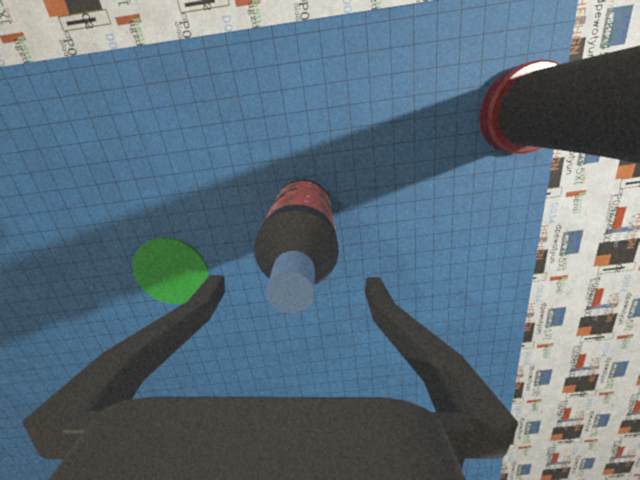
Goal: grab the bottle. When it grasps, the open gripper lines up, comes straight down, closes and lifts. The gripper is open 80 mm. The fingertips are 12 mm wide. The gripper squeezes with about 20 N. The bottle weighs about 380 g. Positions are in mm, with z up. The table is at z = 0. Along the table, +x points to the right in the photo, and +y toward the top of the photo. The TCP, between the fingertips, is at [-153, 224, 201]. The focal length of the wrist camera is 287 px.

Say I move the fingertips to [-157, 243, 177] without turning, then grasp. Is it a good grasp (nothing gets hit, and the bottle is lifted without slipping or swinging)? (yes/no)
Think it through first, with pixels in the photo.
Open fingertips: [225, 238] and [353, 240]
Their height above the table: 177 mm
Way in: clear.
Between the pads: nothing. They close 6 mm to the side of it.
Answer: no

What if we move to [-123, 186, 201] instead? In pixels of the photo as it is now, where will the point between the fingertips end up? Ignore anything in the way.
[345, 337]

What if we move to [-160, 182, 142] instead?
[293, 293]
